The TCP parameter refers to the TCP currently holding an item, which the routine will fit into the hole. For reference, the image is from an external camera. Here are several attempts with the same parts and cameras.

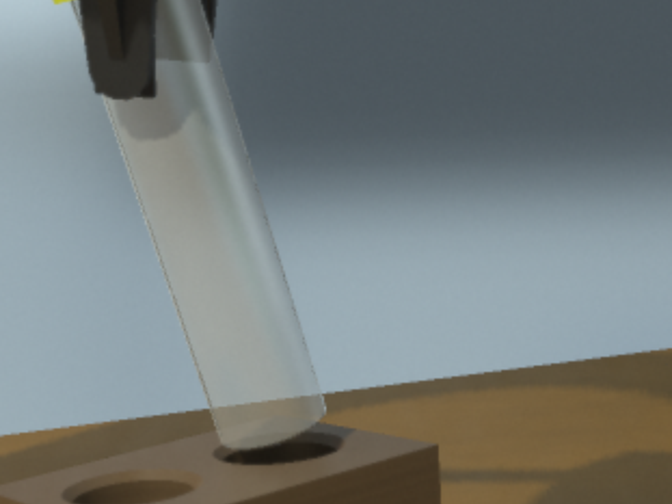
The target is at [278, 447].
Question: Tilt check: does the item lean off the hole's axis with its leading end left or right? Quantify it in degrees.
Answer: right, 12.5 degrees
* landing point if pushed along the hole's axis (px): [276, 447]
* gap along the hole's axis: 5 mm

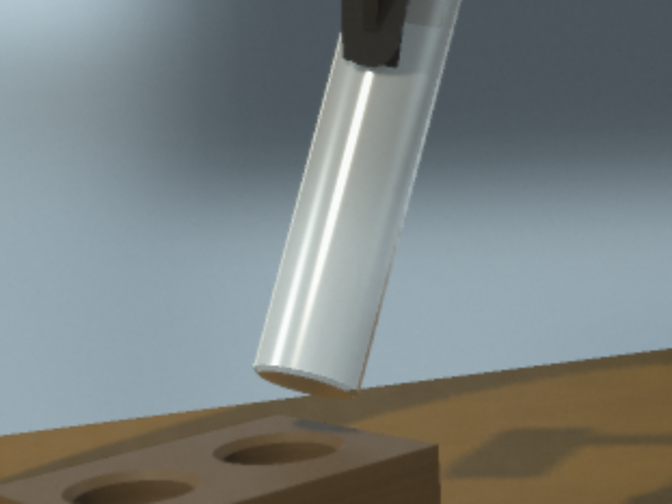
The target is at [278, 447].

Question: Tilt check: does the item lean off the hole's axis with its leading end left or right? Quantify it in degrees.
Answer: left, 19.1 degrees
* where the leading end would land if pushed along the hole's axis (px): [308, 437]
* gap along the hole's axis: 12 mm

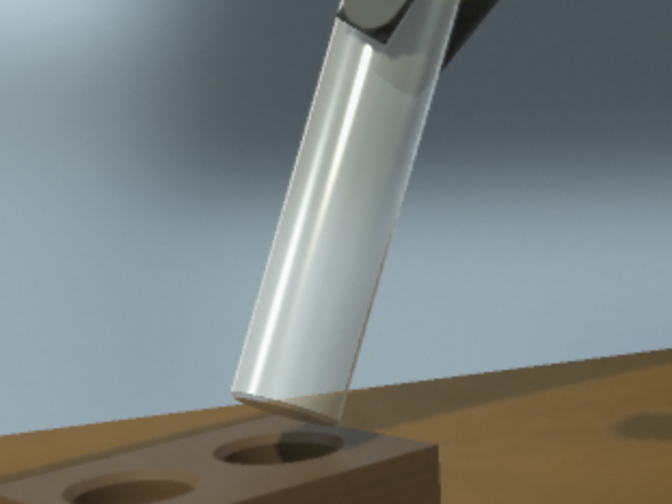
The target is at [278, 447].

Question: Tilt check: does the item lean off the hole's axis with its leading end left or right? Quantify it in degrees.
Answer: left, 20.7 degrees
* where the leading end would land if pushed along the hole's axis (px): [286, 453]
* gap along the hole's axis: 9 mm

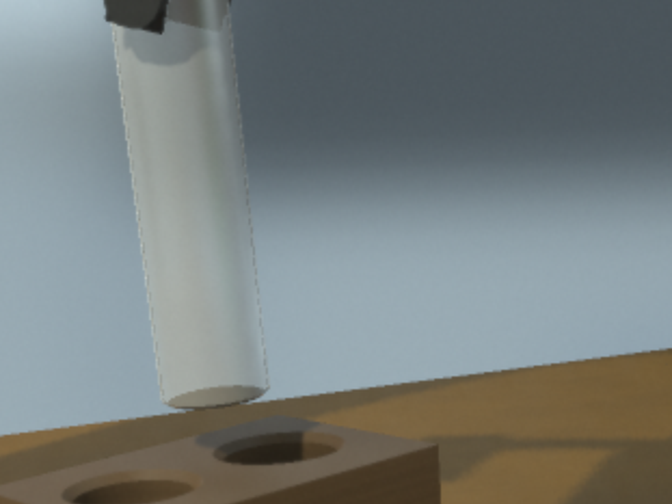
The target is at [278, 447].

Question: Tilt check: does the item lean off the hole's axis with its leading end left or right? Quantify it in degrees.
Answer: right, 1.3 degrees
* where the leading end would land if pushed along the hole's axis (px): [220, 447]
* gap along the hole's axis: 12 mm

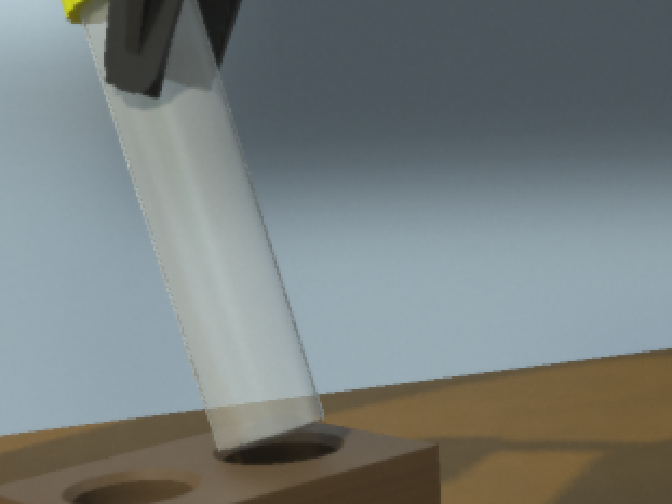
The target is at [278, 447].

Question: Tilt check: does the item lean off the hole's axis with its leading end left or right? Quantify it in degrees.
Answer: right, 12.6 degrees
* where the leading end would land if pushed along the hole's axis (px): [274, 452]
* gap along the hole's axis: 3 mm

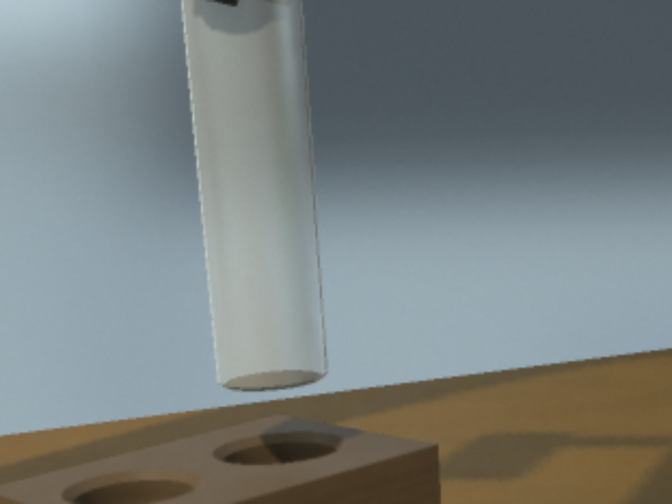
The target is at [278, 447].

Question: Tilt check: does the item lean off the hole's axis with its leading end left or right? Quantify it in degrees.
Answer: 0.0 degrees
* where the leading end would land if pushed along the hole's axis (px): [278, 447]
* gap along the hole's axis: 15 mm

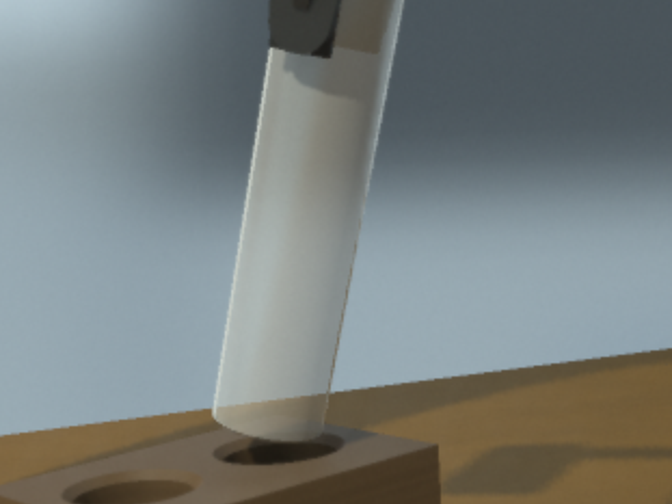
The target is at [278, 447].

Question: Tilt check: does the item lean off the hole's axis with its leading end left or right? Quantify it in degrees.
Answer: left, 14.2 degrees
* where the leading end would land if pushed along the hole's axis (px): [269, 452]
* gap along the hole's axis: 6 mm

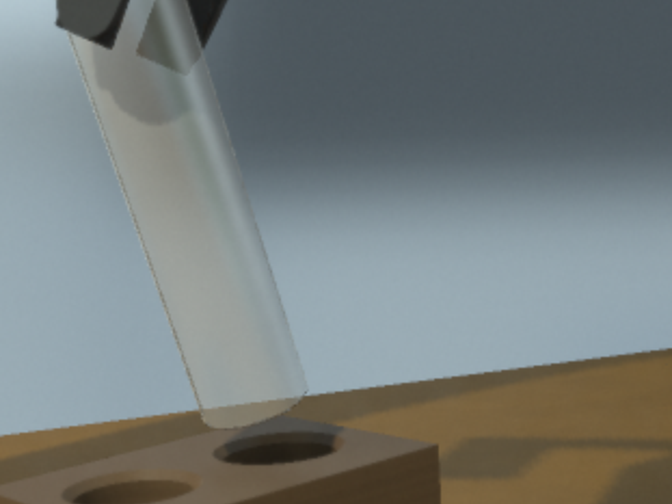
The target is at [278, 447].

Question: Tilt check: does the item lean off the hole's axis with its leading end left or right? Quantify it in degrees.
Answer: right, 12.6 degrees
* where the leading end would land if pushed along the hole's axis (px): [260, 447]
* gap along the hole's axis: 9 mm
